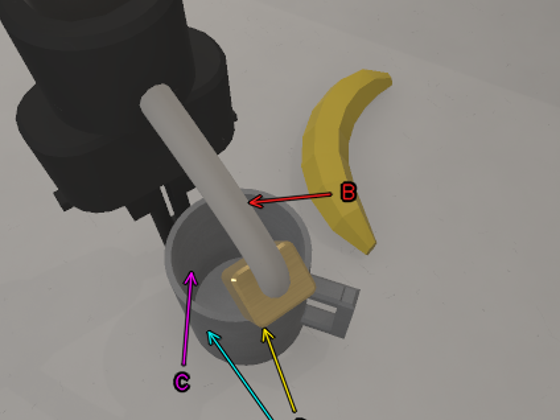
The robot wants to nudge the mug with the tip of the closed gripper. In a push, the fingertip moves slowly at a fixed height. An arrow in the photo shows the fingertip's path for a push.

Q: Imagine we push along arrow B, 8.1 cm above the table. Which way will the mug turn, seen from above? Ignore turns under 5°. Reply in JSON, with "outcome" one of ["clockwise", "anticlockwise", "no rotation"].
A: {"outcome": "anticlockwise"}
